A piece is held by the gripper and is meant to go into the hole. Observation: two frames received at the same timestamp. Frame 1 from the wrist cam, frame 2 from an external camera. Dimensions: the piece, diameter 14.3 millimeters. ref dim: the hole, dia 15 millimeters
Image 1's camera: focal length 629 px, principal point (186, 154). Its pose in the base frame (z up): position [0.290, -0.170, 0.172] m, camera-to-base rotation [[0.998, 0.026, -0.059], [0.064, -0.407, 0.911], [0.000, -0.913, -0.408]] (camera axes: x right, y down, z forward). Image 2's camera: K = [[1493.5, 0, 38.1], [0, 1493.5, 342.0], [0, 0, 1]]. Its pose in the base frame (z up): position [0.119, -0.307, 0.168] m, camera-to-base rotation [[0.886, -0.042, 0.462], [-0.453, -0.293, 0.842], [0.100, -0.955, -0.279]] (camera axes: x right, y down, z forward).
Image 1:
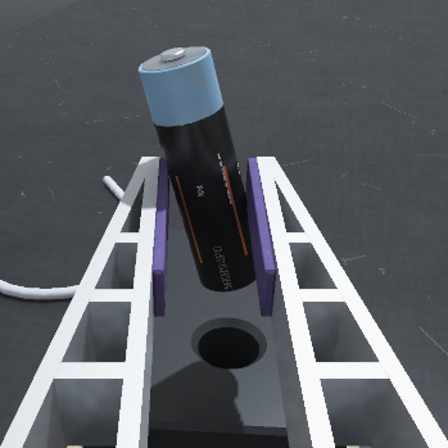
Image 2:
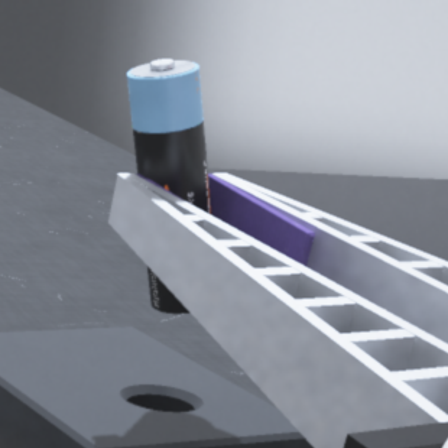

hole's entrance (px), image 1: (228, 341)
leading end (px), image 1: (231, 273)
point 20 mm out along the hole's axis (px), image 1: (231, 272)
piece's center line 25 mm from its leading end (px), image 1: (204, 173)
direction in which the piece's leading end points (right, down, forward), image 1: [0.25, 0.89, 0.38]
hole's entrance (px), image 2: (161, 398)
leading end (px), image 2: (184, 302)
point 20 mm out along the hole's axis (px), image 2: (173, 309)
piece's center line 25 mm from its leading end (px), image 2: (174, 189)
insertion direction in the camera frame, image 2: [-0.10, 0.96, 0.28]
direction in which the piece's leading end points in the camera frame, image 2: [0.13, 0.92, 0.38]
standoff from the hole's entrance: 23 mm
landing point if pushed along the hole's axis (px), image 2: (171, 404)
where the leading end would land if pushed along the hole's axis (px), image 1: (228, 353)

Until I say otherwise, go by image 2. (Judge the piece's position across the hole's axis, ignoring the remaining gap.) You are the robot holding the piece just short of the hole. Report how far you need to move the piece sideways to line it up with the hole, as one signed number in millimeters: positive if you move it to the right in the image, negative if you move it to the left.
-2 mm

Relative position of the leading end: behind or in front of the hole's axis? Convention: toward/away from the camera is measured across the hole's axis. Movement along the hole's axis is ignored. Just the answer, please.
in front

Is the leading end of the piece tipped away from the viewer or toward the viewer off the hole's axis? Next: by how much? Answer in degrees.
8 degrees away

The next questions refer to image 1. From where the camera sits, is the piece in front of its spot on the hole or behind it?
in front
